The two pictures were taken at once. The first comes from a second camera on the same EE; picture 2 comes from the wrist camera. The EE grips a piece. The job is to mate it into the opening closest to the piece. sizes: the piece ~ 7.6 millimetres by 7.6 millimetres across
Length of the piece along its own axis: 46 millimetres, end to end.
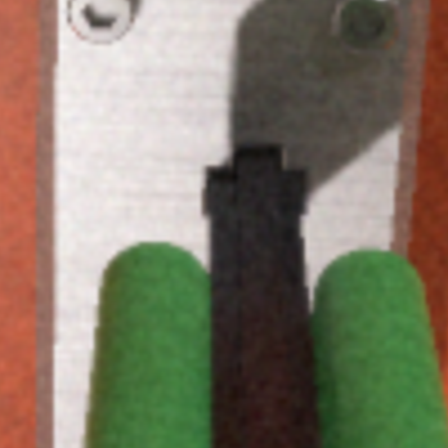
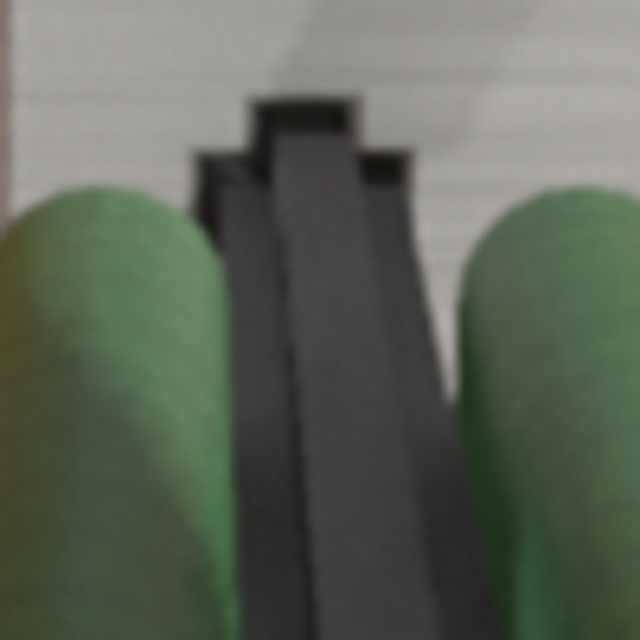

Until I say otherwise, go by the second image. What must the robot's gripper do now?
It's lined up and straight, so slide it straight in.
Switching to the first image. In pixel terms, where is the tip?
(253, 199)
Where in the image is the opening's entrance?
(256, 192)
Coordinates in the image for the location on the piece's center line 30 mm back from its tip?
(261, 381)
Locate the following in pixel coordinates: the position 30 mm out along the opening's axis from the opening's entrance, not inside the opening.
(265, 370)
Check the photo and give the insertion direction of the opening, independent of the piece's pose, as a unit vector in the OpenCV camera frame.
[-0.01, -0.41, 0.91]
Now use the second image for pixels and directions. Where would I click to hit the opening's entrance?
(302, 203)
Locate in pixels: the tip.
(312, 222)
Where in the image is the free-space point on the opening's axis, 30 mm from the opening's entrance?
(335, 501)
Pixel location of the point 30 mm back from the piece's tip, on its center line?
(348, 532)
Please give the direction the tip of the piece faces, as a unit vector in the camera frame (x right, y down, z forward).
[0.00, -0.19, 0.98]
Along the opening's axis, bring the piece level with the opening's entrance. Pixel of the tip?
(310, 208)
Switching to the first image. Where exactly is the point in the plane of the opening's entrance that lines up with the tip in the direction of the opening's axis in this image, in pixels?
(253, 190)
